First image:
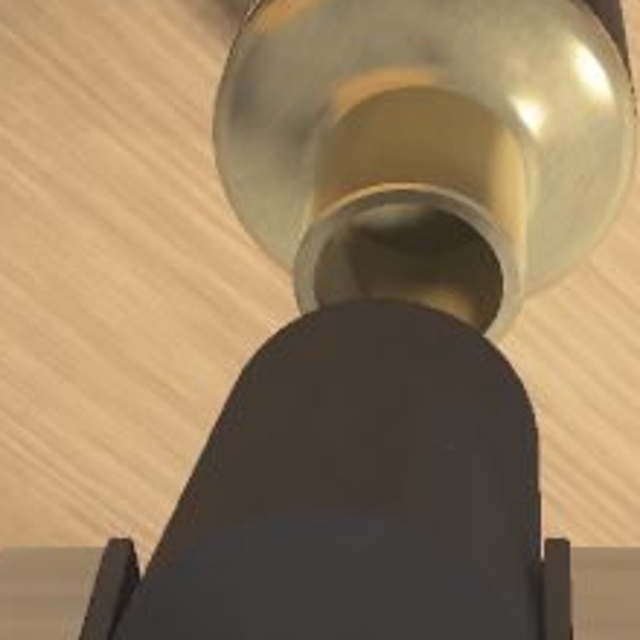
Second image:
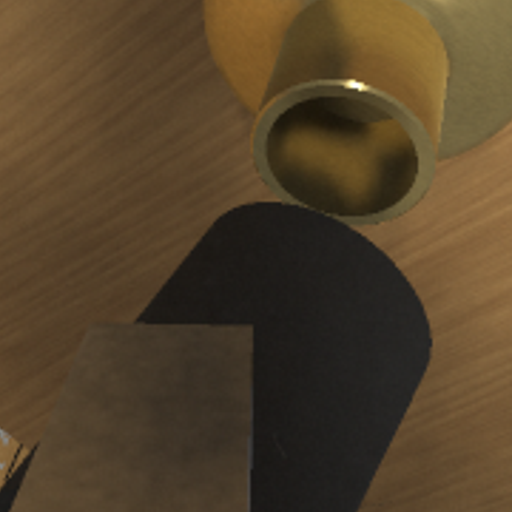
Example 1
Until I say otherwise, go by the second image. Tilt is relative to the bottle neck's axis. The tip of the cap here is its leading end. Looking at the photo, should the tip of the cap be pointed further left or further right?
It should be pointed further left.

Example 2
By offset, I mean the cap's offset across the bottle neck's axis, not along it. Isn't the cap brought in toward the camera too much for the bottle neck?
No

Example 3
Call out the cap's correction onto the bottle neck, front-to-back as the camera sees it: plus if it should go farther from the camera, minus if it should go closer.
-0.6 mm
